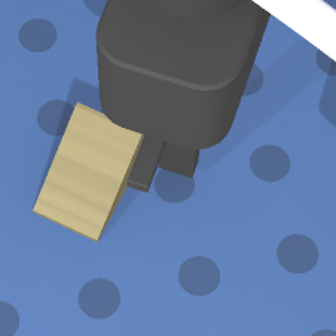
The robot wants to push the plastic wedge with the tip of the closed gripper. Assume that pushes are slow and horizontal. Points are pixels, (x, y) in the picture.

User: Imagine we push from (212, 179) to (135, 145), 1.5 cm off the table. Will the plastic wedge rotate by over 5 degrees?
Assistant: Yes
